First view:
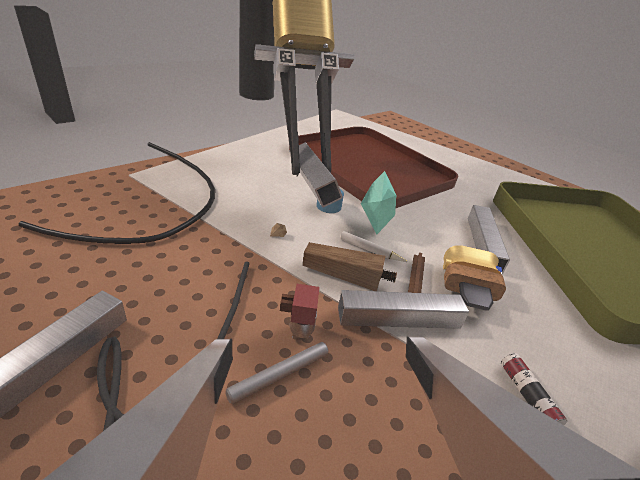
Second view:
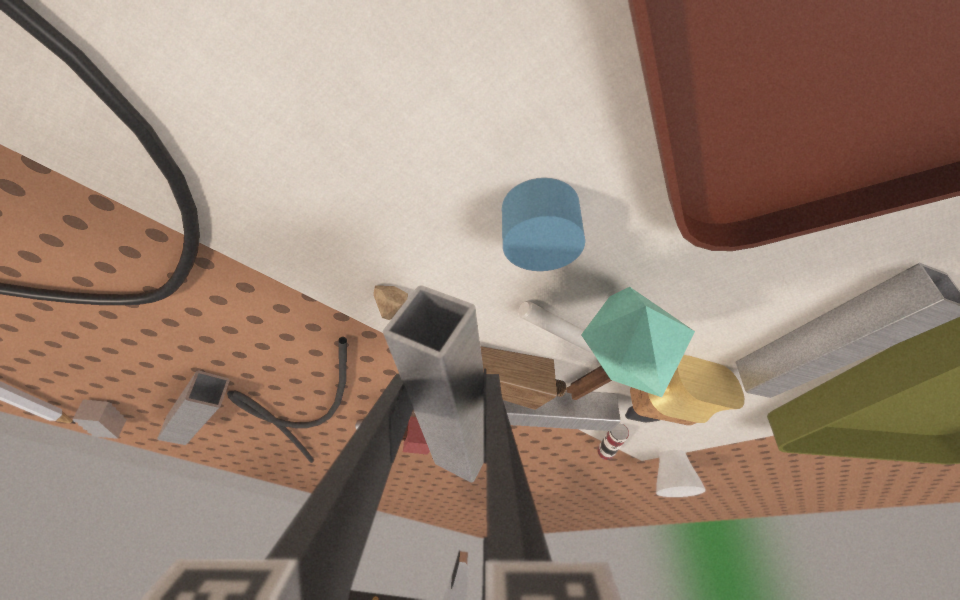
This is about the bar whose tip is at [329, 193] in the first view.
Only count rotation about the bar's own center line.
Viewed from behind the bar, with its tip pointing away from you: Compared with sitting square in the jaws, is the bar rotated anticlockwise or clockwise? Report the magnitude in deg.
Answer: Clockwise, 27°
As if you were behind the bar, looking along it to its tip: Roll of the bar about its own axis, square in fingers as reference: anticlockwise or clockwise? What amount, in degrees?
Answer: Clockwise, 27°
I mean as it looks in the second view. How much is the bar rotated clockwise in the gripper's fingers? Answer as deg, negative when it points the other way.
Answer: +27
